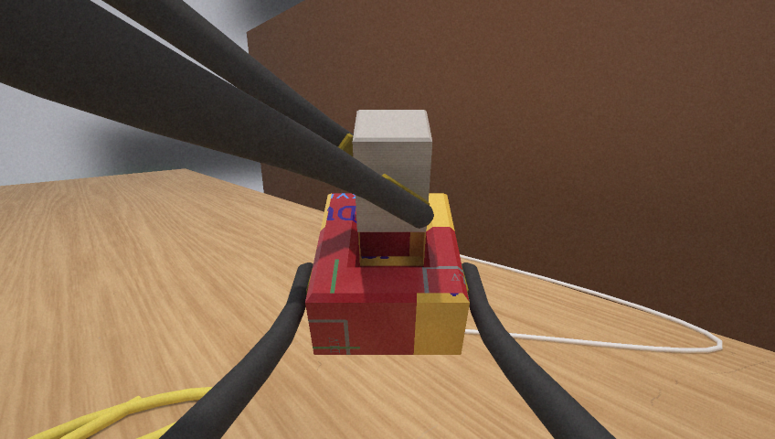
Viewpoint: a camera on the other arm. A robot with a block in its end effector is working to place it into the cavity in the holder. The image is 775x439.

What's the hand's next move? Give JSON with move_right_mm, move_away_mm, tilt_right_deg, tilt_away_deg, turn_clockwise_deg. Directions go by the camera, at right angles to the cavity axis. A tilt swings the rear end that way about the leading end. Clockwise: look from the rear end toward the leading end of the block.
{"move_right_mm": 0.3, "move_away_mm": 0.0, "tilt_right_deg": 0, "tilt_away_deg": 0, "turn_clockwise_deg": 0}
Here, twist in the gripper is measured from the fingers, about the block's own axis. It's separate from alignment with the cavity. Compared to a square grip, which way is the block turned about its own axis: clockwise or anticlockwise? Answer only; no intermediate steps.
Clockwise
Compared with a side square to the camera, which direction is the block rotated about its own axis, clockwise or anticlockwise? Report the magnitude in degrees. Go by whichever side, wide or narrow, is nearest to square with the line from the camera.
Anticlockwise, 1°
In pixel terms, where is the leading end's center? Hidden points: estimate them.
(391, 214)
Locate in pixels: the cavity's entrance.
(392, 238)
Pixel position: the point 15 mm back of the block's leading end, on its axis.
(391, 161)
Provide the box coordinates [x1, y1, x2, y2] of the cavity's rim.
[354, 217, 430, 262]
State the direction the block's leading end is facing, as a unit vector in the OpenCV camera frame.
[0.00, 0.81, 0.59]
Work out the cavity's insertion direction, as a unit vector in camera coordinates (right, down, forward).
[0.00, 0.81, 0.59]
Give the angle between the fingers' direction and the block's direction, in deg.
48°
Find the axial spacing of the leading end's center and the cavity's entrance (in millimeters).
8 mm
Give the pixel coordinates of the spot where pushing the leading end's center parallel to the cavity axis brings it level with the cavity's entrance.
(391, 238)
